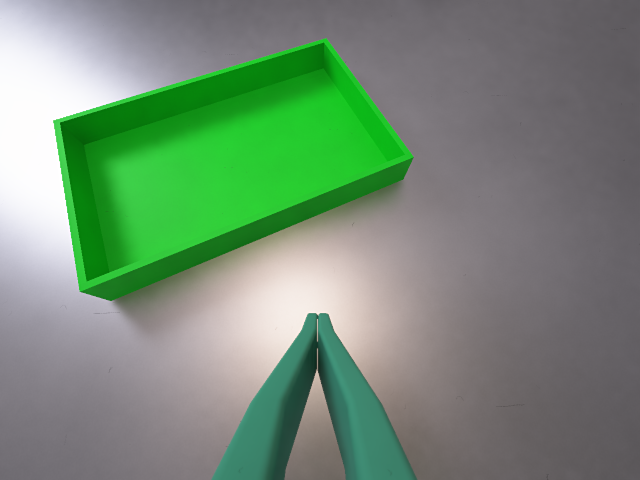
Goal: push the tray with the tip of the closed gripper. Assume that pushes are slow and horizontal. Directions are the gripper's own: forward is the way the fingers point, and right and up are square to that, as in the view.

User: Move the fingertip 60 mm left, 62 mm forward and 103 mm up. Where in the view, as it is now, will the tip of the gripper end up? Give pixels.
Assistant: (233, 148)

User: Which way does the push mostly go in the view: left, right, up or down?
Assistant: up

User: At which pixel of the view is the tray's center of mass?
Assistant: (236, 156)

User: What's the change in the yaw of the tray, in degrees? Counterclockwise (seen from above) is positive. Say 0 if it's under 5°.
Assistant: 0

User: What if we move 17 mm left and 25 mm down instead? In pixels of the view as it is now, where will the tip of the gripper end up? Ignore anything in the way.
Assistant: (285, 375)

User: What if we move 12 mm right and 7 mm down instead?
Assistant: (339, 345)

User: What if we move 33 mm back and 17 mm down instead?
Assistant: (316, 407)

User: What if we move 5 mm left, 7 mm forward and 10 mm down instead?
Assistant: (308, 345)

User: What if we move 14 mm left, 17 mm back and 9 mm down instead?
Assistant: (287, 367)

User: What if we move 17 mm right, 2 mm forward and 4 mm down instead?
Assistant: (348, 339)
